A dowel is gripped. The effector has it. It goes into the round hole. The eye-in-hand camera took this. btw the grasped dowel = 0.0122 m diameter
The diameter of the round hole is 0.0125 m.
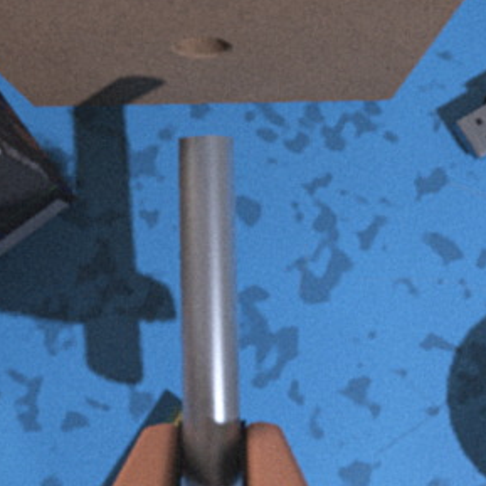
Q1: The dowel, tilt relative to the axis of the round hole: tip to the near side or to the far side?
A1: Near side

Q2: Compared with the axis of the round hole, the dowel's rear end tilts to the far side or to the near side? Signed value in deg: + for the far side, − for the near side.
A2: 7

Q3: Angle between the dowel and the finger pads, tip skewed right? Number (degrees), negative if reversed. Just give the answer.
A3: 0
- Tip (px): [205, 138]
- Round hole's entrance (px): [201, 48]
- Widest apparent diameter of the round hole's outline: 55 px
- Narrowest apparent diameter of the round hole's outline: 19 px
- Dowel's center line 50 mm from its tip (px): [210, 373]
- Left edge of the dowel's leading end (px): [177, 139]
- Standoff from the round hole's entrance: 21 mm
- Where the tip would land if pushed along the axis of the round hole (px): [205, 48]
